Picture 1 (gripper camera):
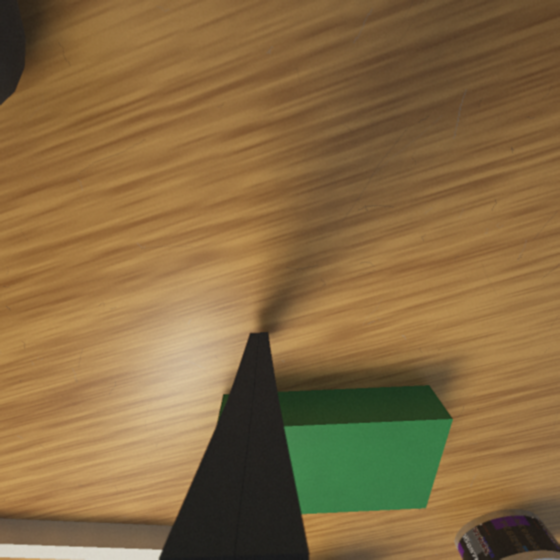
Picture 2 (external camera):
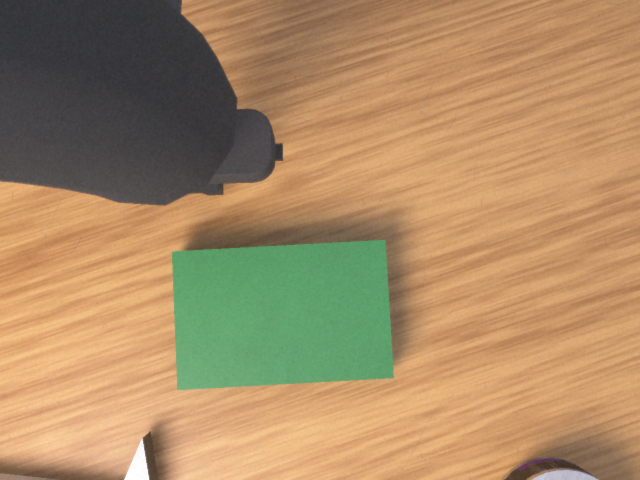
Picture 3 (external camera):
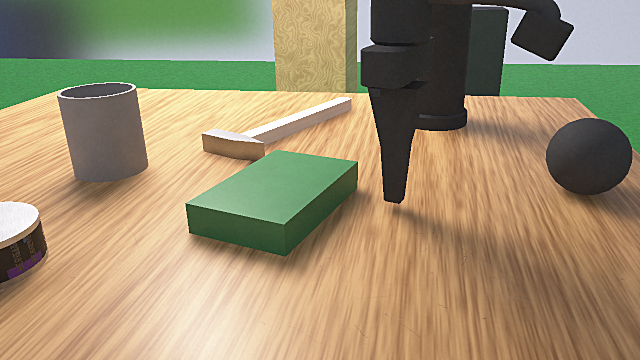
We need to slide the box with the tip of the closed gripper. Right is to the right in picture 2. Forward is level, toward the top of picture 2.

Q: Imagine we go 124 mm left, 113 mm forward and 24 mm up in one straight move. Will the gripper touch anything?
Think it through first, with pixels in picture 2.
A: Path of the gripper's tip: (216, 184) to (35, 17)
Height above the table: 6 mm to 31 mm
After 156 mm, a finger hits the ball at (49, 15).
Answer: Yes
